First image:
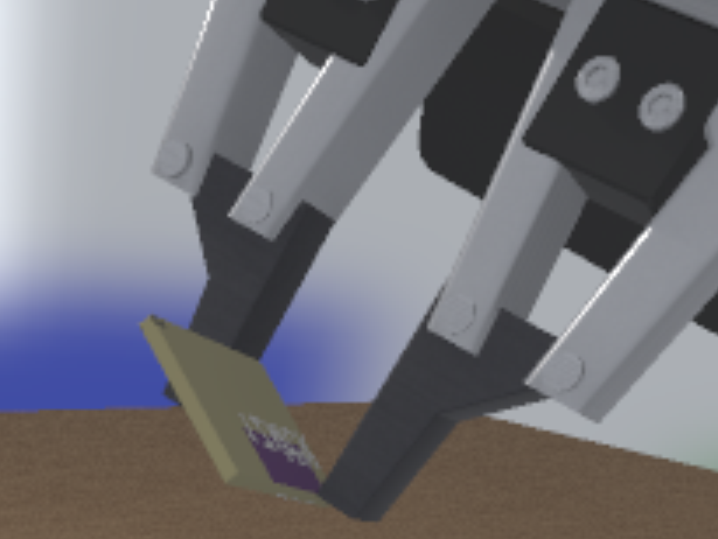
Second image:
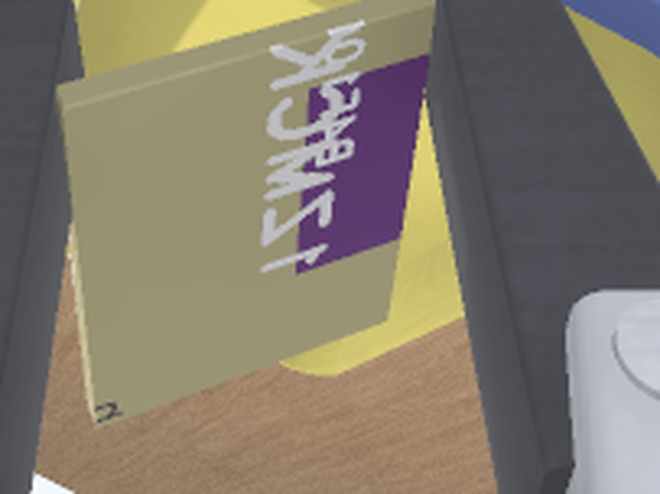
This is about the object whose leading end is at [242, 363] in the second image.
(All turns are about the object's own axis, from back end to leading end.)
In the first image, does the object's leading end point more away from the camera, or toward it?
Toward
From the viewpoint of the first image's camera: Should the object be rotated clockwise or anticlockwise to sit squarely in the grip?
Anticlockwise
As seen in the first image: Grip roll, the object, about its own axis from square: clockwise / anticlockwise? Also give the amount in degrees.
Clockwise, 25°
